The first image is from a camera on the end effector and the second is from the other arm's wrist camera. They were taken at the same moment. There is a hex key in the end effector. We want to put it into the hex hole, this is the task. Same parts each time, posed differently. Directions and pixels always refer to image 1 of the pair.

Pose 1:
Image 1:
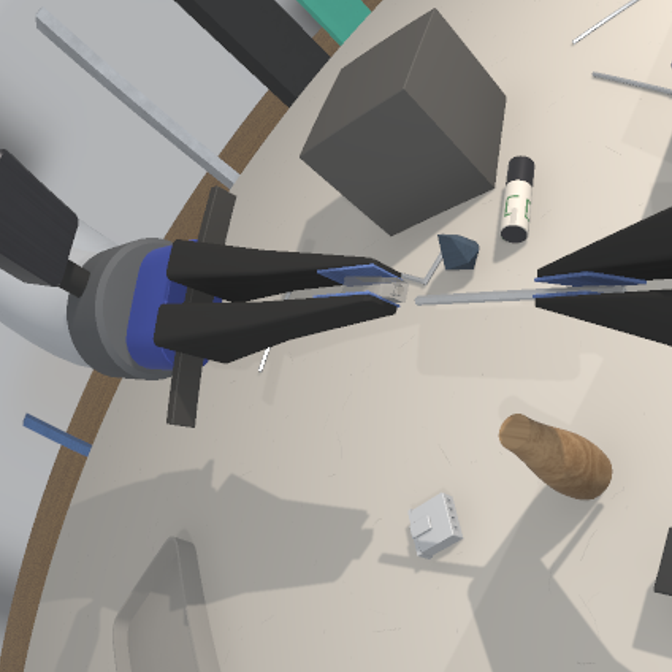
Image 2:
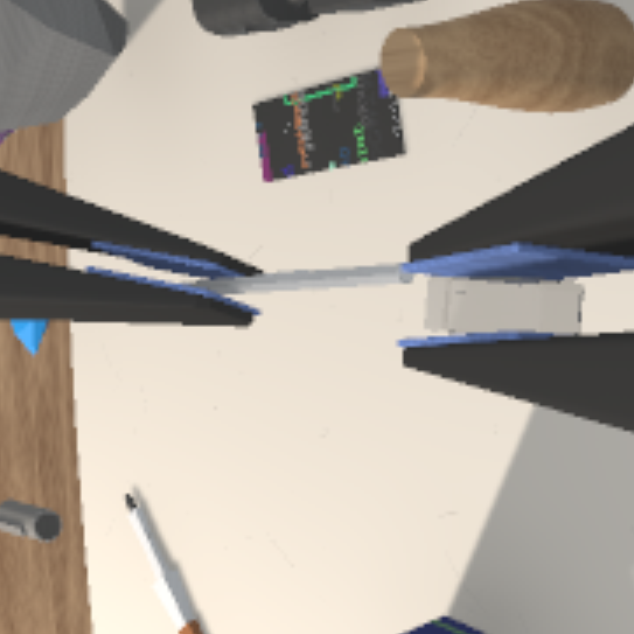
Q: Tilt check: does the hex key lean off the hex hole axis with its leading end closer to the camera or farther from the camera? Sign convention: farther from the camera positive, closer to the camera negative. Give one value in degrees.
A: 5
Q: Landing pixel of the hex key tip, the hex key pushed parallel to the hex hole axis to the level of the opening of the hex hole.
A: [394, 299]
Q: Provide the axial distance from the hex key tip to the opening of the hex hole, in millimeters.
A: 9.0 mm

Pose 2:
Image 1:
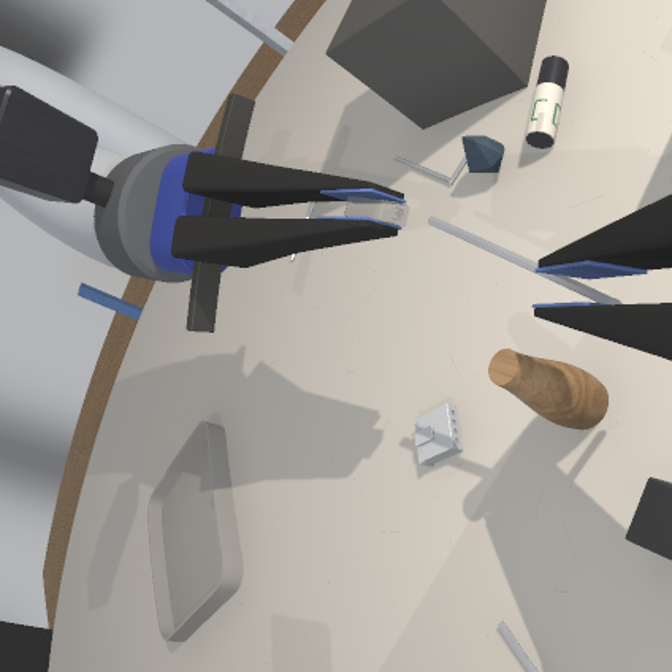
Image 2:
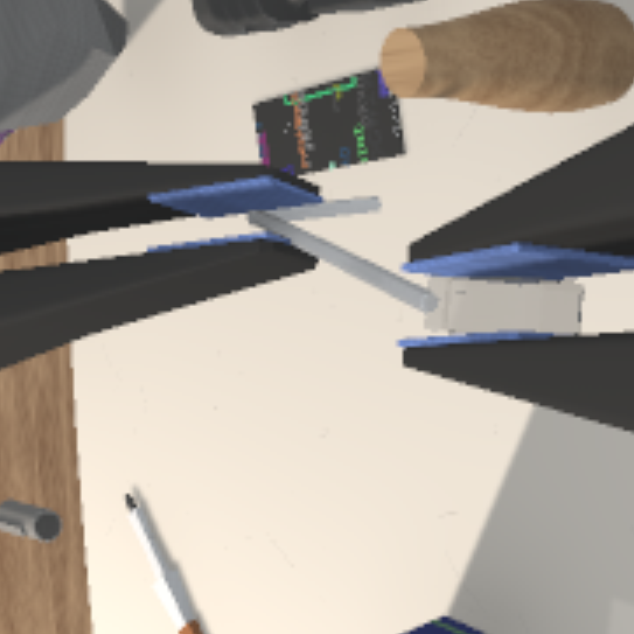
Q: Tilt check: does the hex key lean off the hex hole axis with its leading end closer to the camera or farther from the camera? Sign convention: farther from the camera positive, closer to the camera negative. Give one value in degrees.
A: 2
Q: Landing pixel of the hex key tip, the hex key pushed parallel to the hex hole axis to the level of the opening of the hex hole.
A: [406, 216]
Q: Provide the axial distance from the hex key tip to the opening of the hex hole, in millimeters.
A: 10.7 mm

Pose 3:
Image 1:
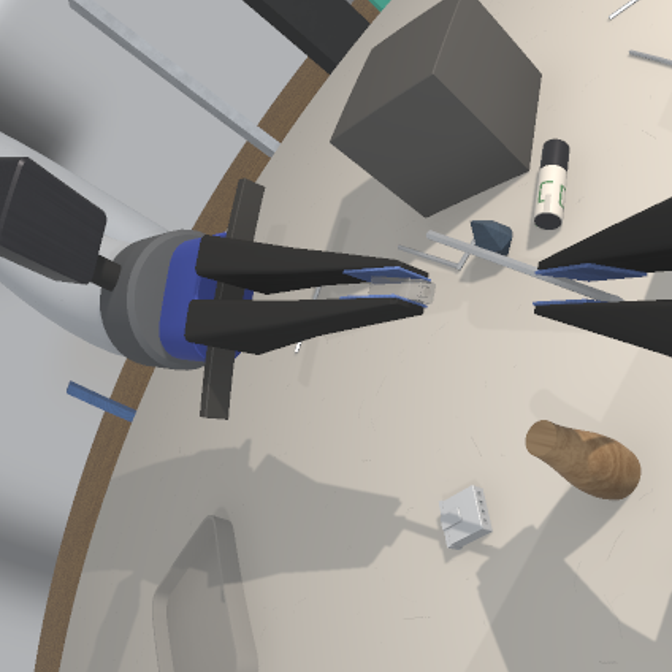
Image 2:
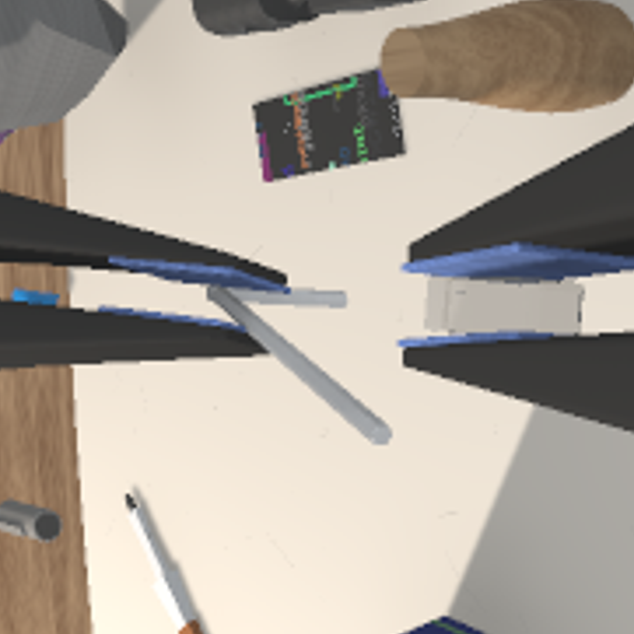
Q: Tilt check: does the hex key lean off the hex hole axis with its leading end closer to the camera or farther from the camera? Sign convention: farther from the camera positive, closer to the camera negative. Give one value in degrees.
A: 3
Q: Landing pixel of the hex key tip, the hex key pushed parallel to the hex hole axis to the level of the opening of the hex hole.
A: [424, 234]
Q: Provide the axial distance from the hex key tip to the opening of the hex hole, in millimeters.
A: 1.7 mm
